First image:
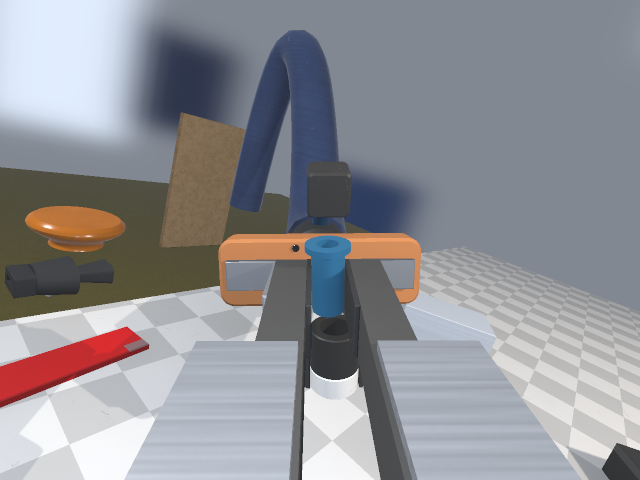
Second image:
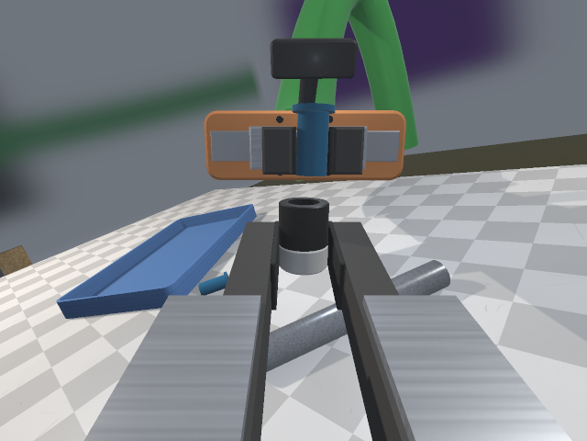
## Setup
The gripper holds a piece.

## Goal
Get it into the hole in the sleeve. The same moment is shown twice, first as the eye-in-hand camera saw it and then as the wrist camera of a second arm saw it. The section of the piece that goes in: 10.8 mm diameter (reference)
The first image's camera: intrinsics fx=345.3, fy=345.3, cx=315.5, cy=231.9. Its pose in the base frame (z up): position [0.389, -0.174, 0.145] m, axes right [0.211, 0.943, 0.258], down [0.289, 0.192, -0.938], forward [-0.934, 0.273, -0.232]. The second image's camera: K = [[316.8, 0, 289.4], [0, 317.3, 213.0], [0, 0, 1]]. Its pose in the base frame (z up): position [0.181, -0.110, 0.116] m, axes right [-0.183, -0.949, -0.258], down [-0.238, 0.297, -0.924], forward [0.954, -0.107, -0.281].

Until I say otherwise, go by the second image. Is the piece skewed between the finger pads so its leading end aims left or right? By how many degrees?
left, 1.3°

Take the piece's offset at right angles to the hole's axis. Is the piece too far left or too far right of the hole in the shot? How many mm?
Right, 2.4 mm

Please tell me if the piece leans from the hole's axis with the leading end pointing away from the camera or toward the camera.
toward

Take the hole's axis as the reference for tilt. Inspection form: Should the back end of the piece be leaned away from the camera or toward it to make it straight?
The back end should be leaned 2.6° toward the camera.

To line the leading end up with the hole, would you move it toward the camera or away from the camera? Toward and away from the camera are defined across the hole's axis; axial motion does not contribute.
toward

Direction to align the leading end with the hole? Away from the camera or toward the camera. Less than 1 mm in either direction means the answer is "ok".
toward

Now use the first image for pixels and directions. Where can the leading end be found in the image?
(328, 308)

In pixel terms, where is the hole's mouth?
(334, 326)

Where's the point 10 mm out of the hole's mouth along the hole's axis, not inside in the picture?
(335, 300)

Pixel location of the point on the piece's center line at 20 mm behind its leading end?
(327, 253)

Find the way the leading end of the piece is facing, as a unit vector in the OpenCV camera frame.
[0.02, 0.94, 0.34]

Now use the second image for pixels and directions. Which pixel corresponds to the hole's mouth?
(303, 201)

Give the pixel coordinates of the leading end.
(311, 175)

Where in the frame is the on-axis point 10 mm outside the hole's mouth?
(304, 173)

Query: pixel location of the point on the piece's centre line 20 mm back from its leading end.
(313, 116)

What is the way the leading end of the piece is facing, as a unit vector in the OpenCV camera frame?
[-0.02, 0.98, 0.20]

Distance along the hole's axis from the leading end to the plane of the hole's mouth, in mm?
9.0 mm

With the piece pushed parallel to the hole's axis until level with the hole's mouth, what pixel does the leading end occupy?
(310, 200)

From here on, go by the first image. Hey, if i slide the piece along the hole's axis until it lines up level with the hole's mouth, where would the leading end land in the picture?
(328, 331)
